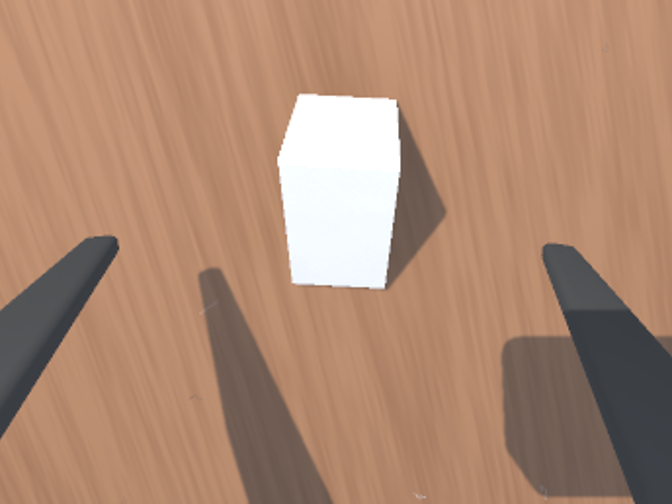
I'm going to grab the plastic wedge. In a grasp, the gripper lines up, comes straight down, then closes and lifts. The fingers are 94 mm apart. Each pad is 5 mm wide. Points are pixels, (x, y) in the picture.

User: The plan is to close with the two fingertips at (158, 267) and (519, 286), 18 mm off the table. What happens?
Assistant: The fingers miss it, and close on air.
